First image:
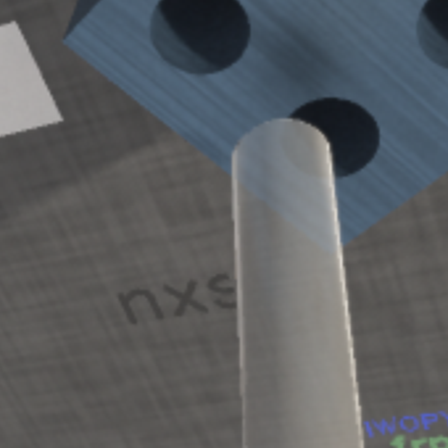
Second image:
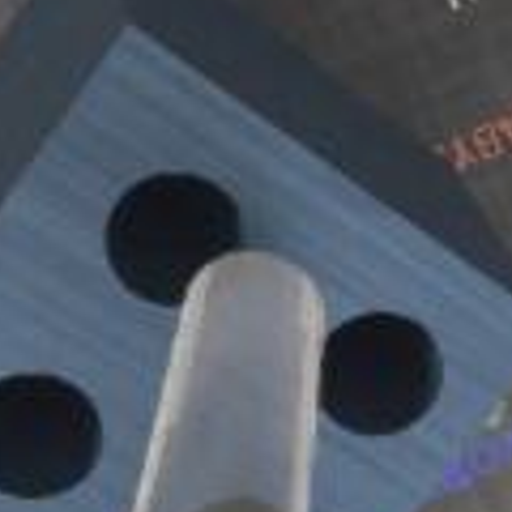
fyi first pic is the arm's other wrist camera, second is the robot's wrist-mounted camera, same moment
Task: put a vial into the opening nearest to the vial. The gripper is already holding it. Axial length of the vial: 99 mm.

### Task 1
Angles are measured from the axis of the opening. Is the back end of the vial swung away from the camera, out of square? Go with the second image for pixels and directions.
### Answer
No
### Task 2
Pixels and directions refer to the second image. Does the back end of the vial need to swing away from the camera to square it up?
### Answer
Yes
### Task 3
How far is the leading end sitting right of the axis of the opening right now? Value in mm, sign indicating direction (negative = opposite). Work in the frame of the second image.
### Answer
+4.6
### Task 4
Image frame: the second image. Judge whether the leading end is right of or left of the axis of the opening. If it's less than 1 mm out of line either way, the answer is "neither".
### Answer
Right
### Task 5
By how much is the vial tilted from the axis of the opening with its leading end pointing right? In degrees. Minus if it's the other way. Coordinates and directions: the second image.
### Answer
+9
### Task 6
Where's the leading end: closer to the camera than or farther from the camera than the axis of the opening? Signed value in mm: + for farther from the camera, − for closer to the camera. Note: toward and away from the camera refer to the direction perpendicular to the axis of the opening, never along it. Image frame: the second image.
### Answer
+4.8
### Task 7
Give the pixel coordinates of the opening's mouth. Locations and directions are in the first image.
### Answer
(329, 139)
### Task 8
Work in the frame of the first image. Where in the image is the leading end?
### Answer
(280, 155)
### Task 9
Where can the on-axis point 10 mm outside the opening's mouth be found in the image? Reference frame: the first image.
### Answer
(321, 189)
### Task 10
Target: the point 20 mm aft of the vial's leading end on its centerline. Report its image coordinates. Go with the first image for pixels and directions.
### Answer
(288, 267)
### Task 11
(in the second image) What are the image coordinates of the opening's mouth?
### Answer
(176, 240)
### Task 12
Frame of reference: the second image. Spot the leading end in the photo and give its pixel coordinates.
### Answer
(254, 313)
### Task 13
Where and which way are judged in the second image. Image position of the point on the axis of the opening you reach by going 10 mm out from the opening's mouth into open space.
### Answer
(186, 279)
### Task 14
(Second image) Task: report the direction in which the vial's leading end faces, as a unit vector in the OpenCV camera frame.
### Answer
[-0.08, -0.48, 0.87]
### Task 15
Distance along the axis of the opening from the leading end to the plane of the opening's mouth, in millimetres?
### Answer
9.1 mm
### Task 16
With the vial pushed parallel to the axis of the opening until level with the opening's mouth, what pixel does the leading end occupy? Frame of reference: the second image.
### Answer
(242, 277)
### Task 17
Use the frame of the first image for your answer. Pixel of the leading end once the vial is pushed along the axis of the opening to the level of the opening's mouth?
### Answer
(288, 110)
